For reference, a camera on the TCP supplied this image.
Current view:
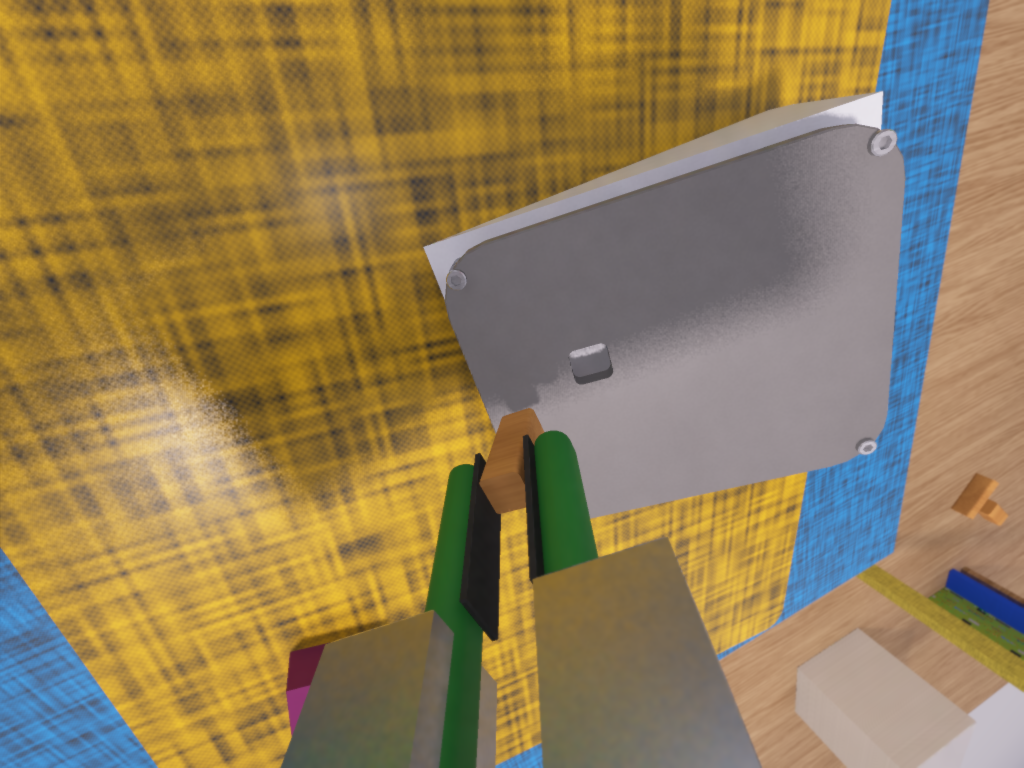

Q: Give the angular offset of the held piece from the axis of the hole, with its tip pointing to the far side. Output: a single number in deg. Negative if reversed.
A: +3
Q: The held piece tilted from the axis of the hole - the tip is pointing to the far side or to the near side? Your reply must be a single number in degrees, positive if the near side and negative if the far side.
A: -3
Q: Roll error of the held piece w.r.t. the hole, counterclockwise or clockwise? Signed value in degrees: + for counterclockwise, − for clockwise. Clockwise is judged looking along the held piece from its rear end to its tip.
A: +7
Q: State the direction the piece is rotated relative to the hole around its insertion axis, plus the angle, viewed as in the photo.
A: counterclockwise, 7°
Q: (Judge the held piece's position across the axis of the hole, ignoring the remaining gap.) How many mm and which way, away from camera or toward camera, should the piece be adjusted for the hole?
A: 9 mm toward the camera.
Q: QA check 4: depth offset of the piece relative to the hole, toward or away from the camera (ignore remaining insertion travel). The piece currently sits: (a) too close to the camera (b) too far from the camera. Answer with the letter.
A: b
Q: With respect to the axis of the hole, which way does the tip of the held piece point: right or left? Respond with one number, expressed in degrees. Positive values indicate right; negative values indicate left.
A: +7
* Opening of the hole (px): [591, 364]
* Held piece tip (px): [523, 426]
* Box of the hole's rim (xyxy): [566, 341, 614, 386]
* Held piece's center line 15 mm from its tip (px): [513, 464]
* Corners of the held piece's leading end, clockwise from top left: [499, 417], [532, 406], [546, 436], [514, 445]
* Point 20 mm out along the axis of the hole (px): [603, 405]
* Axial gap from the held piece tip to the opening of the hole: 11 mm
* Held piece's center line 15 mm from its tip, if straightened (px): [522, 466]
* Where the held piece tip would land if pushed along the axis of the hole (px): [523, 402]
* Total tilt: 8°
